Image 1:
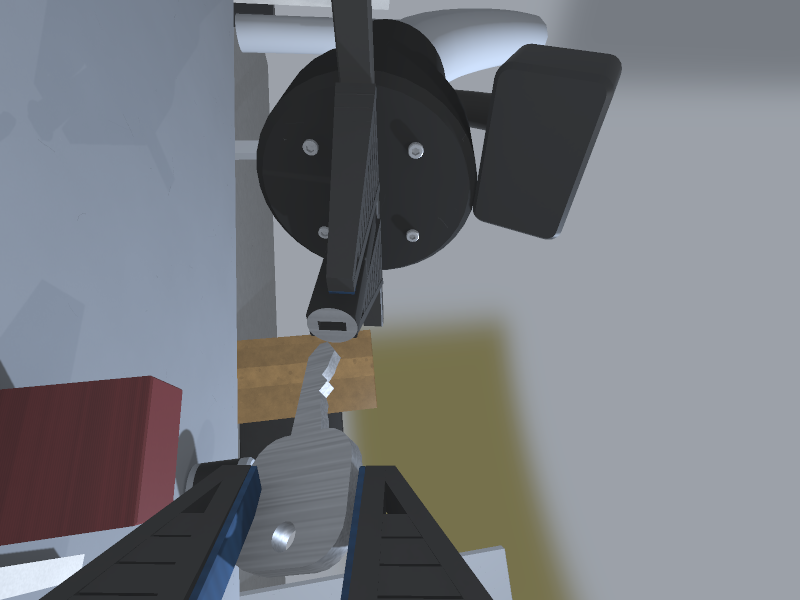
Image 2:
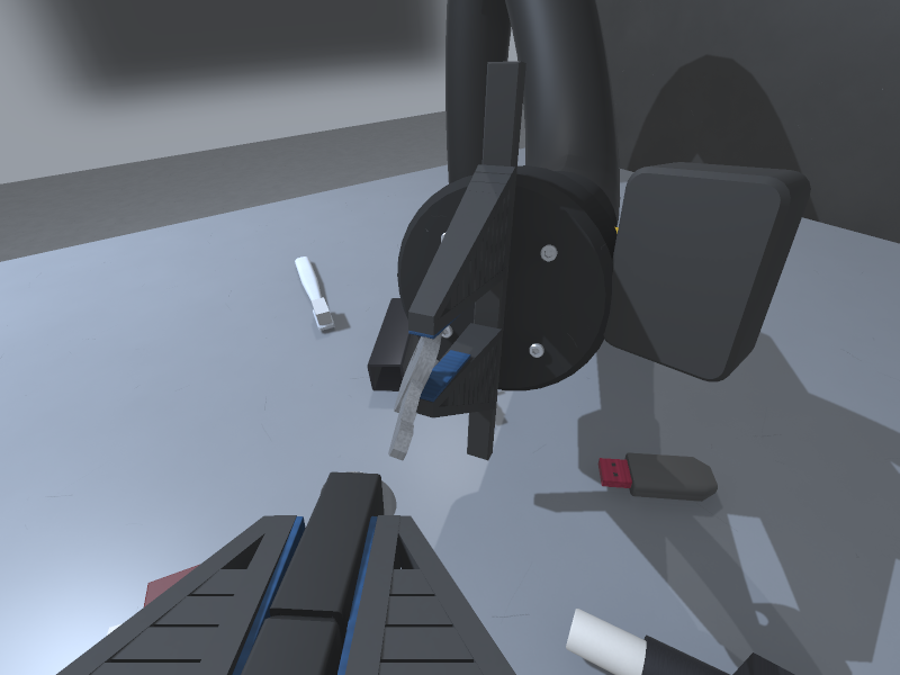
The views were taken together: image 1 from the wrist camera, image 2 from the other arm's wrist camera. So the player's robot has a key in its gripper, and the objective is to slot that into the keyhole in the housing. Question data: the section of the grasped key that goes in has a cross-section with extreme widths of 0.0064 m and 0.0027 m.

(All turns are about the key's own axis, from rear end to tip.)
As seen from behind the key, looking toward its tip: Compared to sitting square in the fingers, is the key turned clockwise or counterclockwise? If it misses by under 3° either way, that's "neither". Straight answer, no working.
counterclockwise
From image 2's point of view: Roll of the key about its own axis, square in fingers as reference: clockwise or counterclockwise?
clockwise
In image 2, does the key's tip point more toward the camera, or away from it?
toward
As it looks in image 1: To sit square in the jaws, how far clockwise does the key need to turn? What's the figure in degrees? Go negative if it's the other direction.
22
